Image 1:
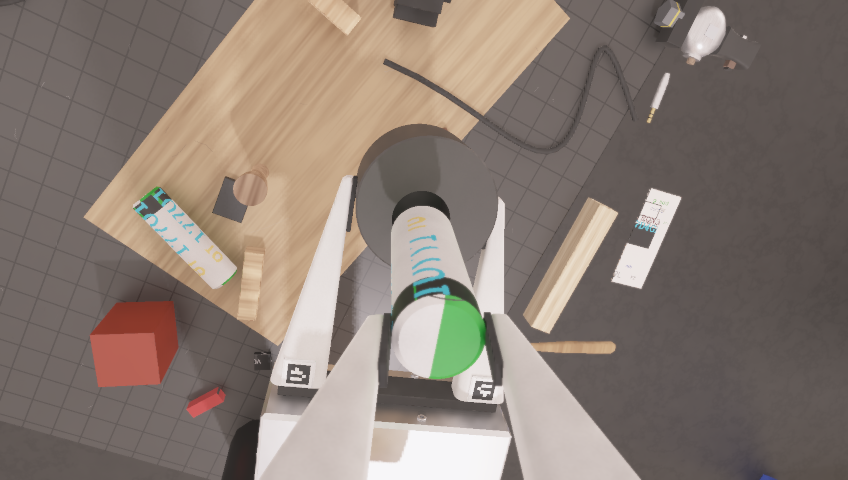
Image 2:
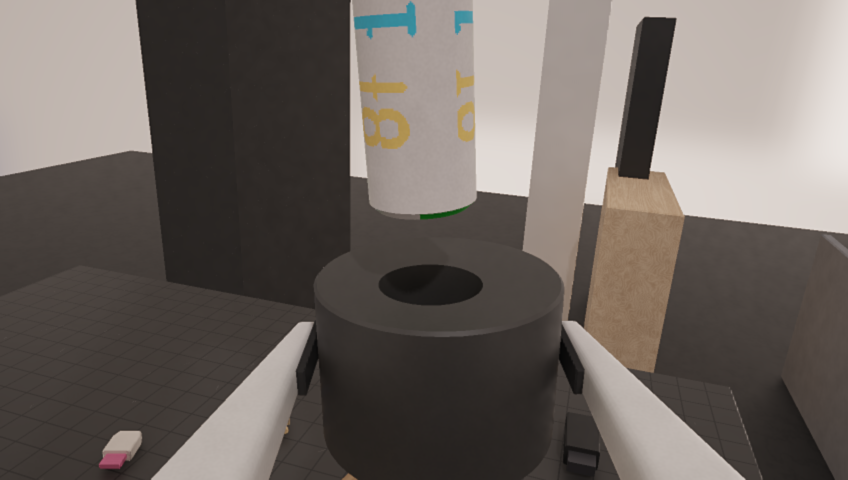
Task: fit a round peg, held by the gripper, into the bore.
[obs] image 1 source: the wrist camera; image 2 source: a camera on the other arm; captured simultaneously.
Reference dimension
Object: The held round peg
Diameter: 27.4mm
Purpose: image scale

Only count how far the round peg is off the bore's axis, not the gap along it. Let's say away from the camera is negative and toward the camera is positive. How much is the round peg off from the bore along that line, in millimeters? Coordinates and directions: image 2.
+0.8 mm
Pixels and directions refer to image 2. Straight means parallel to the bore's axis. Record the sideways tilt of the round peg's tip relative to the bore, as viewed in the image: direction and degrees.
Right, 3°
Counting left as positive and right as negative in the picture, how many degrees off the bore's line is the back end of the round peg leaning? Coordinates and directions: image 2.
3°
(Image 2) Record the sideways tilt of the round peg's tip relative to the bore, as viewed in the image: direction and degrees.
Right, 3°
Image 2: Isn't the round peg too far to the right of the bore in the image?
No
